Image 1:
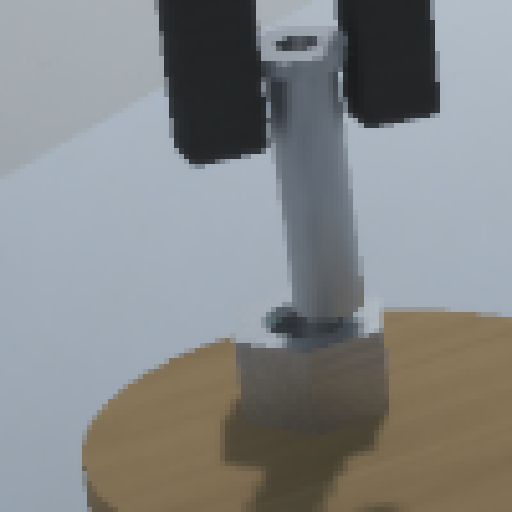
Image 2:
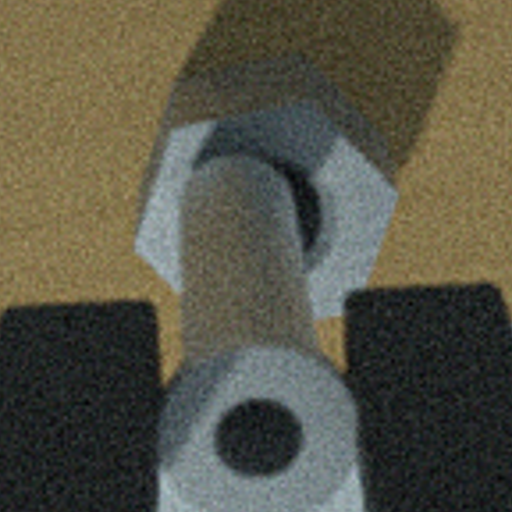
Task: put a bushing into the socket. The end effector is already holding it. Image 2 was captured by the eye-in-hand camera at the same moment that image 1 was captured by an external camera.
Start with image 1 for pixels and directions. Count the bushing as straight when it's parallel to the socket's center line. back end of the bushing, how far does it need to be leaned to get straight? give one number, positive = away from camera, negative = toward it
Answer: +2°

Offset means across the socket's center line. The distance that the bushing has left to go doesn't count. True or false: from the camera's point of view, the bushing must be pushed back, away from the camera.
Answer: True

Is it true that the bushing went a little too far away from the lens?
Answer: No

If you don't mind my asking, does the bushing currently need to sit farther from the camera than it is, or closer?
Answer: farther

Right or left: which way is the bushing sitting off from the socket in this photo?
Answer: right

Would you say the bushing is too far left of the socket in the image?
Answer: No

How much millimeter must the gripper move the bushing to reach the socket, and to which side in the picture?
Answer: 3 mm to the left
